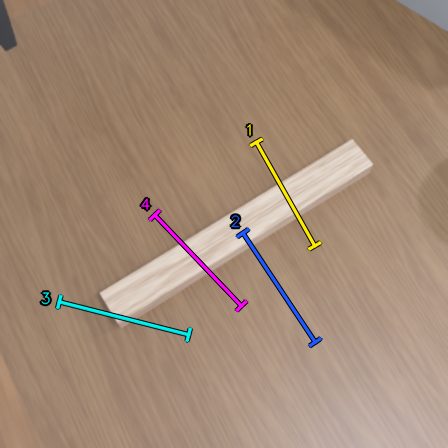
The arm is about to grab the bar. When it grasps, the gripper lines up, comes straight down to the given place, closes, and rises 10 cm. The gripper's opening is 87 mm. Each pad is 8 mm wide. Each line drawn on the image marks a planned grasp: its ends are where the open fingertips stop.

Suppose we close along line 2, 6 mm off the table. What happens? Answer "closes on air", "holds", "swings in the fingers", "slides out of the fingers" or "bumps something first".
bumps something first
